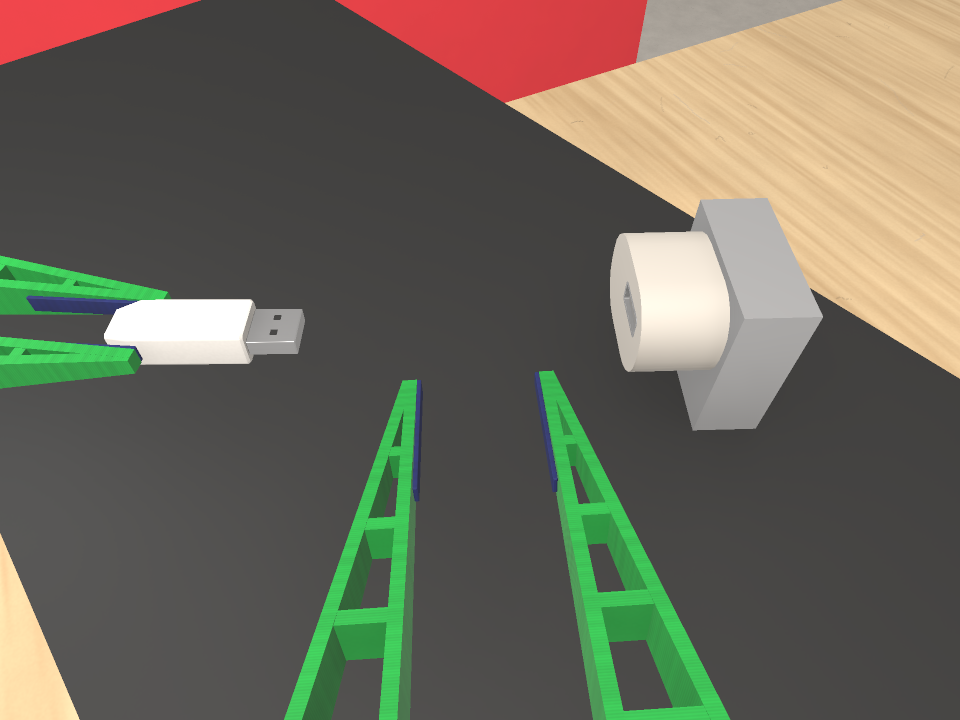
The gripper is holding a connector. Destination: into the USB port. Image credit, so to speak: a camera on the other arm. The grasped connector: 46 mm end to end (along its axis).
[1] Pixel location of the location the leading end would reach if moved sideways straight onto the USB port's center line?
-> (299, 317)
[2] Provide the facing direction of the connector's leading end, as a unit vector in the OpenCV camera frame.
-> [1.00, -0.01, 0.03]
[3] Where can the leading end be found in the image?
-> (300, 331)
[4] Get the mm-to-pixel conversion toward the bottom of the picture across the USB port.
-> 4.0
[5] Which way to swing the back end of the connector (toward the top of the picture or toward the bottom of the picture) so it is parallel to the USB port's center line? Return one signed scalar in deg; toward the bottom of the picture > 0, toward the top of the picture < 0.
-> 1.1
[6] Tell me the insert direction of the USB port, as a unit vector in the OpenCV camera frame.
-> [1.00, -0.03, 0.01]
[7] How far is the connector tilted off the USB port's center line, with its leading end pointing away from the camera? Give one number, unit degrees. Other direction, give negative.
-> 1.4
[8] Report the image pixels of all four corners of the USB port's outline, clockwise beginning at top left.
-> (627, 283), (636, 320), (632, 334), (624, 297)
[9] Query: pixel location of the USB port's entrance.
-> (630, 308)
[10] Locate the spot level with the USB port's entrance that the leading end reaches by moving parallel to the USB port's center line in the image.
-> (629, 322)
